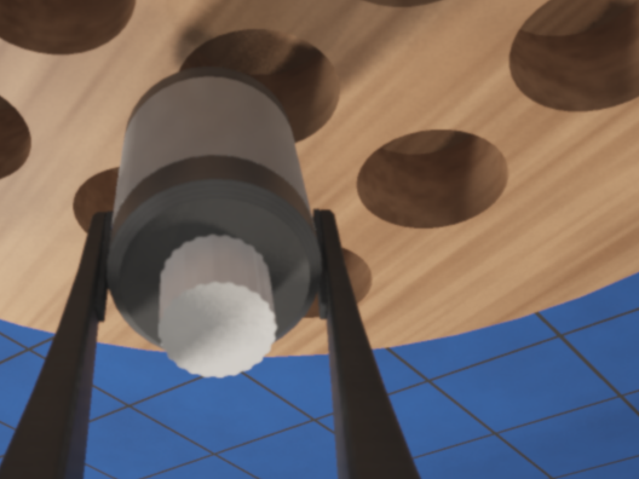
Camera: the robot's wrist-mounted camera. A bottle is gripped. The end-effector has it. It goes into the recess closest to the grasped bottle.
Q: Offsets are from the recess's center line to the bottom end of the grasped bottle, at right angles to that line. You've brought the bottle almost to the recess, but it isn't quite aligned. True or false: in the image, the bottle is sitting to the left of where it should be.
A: True
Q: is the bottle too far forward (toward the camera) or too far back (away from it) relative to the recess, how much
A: too far back, 1.0 mm
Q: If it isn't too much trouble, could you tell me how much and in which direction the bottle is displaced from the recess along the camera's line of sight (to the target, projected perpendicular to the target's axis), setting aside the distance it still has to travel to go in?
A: 1.0 mm away from the camera
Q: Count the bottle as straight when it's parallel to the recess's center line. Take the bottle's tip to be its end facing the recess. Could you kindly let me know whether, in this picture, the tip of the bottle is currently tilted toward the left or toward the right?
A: The tip is tilted toward the left.
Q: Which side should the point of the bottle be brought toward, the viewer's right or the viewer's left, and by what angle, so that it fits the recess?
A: The viewer's right, 4°
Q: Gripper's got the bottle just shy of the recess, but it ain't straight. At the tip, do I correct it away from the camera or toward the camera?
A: Toward
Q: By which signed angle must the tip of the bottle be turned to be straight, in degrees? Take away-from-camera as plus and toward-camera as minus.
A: -21°
